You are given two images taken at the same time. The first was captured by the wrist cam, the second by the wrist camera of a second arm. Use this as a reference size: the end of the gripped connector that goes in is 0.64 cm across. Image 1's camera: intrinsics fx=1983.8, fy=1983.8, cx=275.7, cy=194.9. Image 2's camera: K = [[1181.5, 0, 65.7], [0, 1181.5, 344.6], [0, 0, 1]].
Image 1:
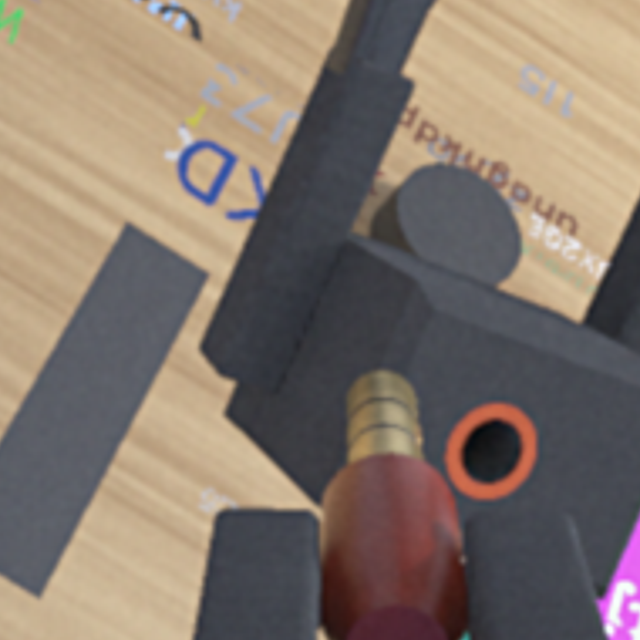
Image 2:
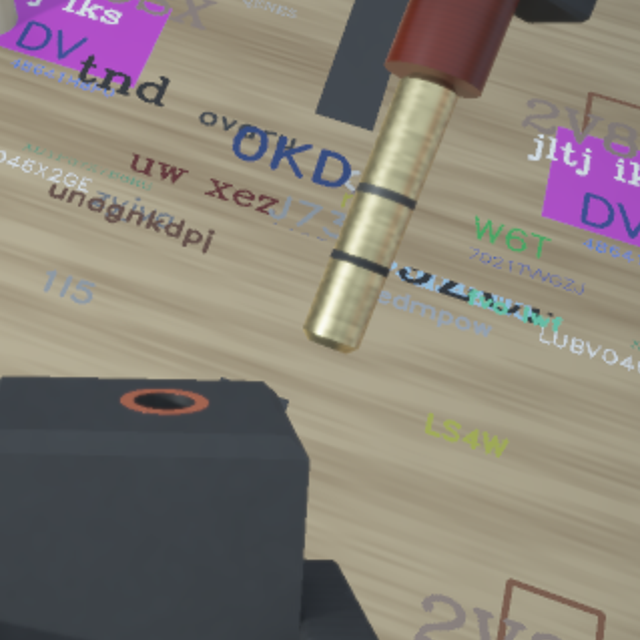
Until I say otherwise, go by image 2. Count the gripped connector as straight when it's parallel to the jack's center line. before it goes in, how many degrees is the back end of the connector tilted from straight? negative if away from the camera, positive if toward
-11°
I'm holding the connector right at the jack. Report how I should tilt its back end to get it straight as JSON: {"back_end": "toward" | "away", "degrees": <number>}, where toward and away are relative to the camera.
{"back_end": "toward", "degrees": 11}
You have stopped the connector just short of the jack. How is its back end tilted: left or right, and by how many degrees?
Right, 18°
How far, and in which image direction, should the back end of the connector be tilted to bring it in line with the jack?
18° to the left
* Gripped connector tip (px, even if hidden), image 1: x=381, y=401
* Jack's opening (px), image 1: x=491, y=451
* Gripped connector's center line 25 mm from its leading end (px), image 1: x=386, y=494
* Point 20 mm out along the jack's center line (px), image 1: x=587, y=521
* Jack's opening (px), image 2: x=164, y=401
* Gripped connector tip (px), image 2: x=327, y=346
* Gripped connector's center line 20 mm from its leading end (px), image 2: x=396, y=170
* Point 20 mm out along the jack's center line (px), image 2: x=170, y=221
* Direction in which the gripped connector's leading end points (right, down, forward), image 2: [-0.35, 0.93, 0.10]
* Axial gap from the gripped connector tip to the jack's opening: 7 mm
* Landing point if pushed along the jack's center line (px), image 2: x=322, y=410
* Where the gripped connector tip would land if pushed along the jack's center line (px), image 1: x=353, y=379
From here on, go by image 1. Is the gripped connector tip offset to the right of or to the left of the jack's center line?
Left
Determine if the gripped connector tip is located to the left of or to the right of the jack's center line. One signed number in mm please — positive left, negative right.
15
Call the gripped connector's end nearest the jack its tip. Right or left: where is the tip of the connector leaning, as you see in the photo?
right
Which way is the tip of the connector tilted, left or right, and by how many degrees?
Right, 21 degrees
